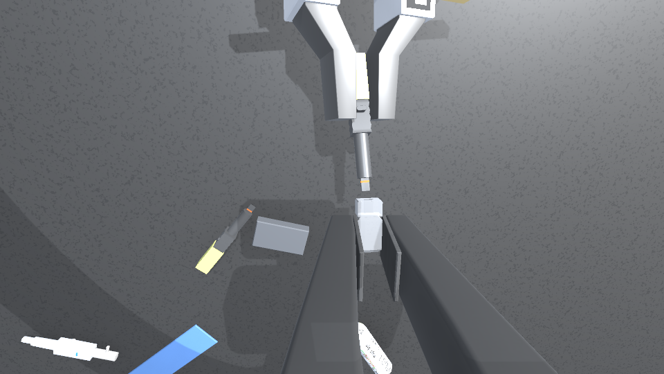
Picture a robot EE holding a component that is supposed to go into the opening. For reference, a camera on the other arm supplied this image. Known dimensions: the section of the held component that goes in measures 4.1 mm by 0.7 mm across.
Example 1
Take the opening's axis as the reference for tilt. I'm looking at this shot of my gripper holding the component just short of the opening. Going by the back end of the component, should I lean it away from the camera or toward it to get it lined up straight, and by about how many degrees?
Toward the camera, 12°
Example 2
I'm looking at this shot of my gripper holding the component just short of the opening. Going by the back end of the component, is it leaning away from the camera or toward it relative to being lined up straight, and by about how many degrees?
Away from the camera, 12°
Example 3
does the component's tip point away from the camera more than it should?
no
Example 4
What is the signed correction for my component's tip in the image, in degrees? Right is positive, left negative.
-6°
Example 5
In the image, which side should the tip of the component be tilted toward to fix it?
Left
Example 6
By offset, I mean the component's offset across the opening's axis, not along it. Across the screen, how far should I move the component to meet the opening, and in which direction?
1.3 mm to the right
